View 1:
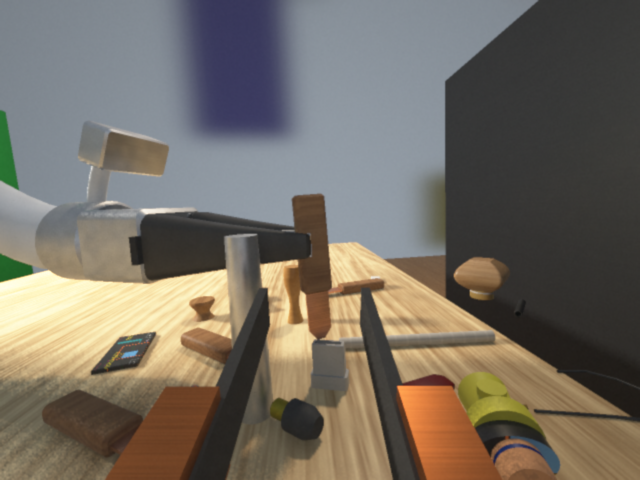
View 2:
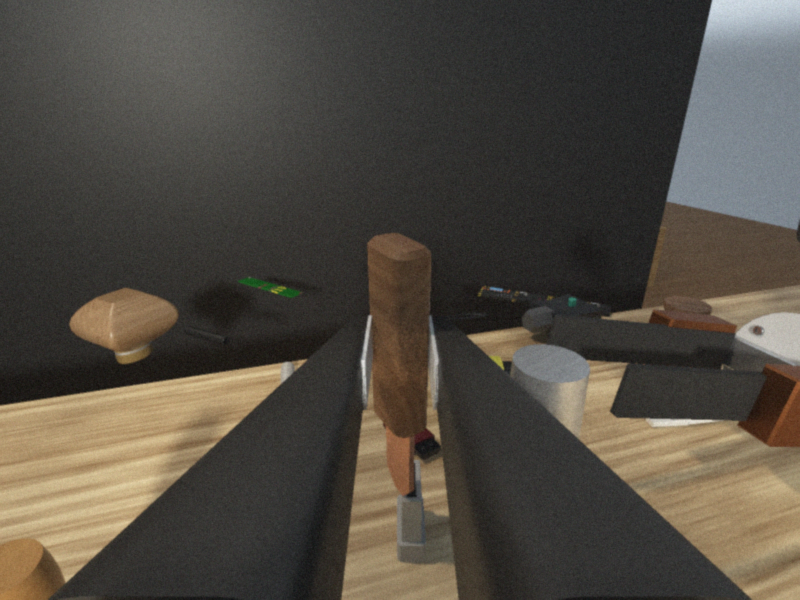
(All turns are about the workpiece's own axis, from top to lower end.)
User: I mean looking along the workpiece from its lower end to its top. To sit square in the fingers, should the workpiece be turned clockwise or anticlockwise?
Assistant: anticlockwise

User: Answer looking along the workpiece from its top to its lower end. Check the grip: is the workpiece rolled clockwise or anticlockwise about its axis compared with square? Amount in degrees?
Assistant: 31.6° anticlockwise

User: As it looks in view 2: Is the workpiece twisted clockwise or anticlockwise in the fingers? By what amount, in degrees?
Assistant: 31.6° anticlockwise

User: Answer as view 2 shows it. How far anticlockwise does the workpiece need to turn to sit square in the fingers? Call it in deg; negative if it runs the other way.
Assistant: -31.6
